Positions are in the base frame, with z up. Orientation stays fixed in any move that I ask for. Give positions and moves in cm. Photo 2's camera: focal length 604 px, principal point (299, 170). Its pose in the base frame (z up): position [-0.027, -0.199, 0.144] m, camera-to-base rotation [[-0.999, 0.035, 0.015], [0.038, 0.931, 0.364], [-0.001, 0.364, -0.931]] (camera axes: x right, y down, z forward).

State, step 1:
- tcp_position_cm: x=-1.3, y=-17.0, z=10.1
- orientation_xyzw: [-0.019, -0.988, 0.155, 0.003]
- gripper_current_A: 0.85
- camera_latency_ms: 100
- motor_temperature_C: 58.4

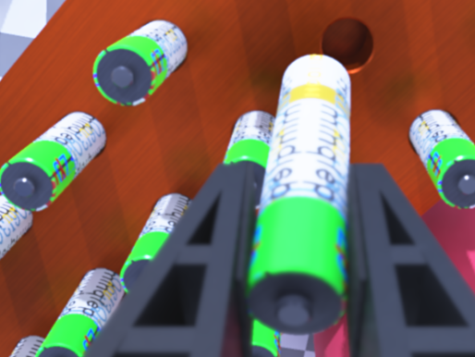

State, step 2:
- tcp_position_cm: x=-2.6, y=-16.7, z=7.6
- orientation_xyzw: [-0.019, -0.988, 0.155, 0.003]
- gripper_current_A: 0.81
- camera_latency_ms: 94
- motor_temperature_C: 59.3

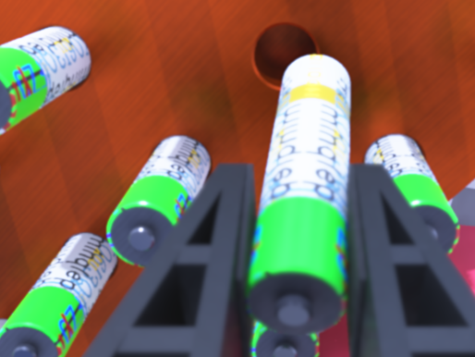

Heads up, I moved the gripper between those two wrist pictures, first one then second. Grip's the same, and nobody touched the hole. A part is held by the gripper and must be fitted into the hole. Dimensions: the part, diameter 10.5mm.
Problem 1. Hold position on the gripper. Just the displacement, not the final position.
x=0.0, y=0.0, z=0.0
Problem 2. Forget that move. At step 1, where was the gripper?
x=-1.3, y=-17.0, z=10.1
